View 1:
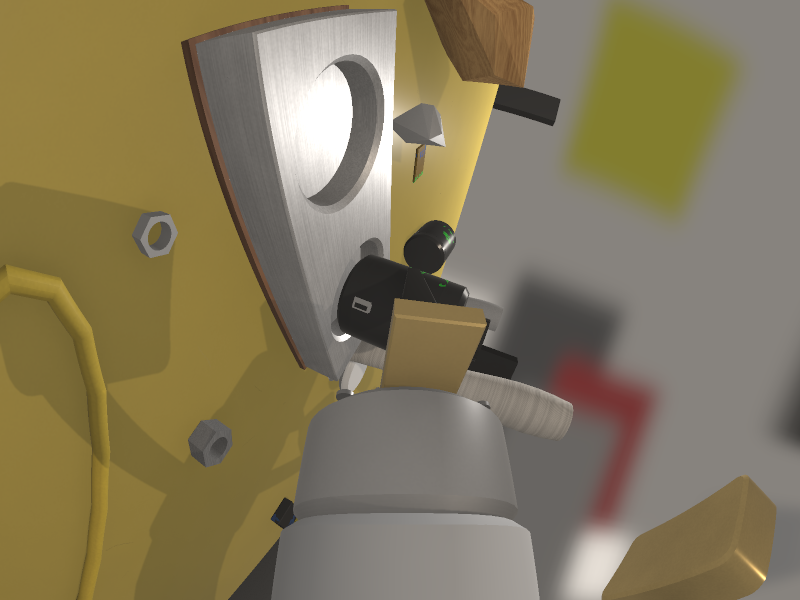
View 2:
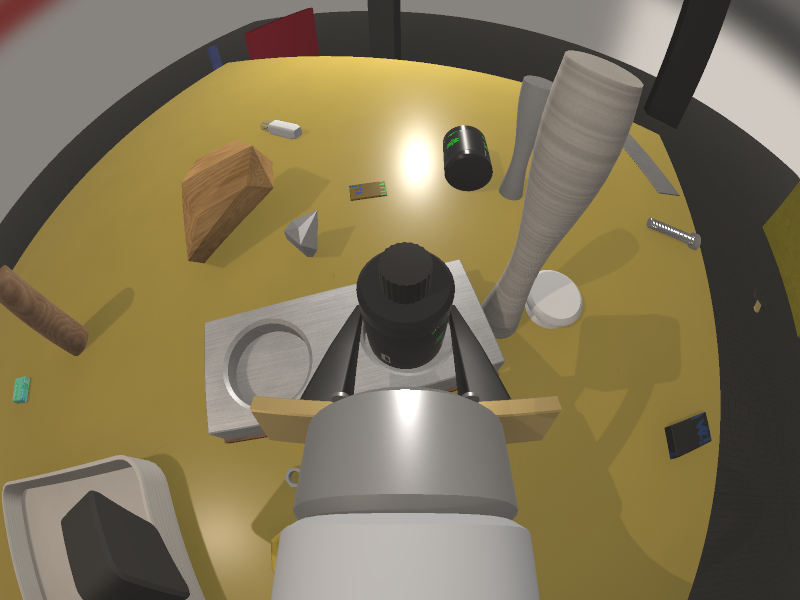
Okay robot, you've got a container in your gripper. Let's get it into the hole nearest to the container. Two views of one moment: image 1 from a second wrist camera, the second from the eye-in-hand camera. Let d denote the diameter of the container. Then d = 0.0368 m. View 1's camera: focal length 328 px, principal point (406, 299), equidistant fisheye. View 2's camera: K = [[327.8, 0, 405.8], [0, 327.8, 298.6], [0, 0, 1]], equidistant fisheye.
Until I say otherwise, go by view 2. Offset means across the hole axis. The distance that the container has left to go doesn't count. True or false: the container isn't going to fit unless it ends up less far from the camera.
False

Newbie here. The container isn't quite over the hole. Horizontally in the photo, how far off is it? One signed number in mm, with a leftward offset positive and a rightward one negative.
+1 mm

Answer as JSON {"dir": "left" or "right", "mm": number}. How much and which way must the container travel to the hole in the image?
{"dir": "right", "mm": 1}
